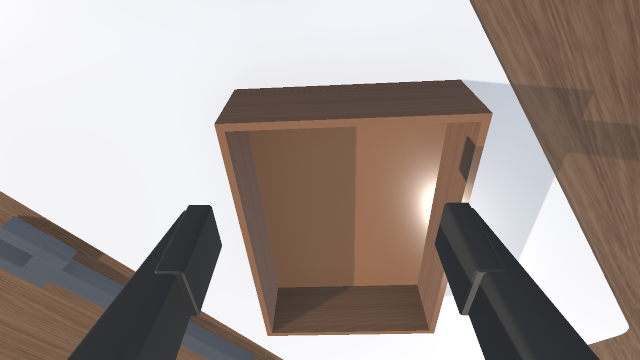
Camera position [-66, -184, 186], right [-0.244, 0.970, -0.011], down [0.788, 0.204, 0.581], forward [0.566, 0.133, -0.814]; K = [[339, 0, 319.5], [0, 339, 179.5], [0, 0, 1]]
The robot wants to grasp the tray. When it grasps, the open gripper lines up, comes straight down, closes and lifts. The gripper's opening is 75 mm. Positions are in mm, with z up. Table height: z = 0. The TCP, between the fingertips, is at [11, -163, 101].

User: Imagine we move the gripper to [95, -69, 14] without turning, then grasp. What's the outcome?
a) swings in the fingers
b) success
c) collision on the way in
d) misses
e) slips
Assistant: b
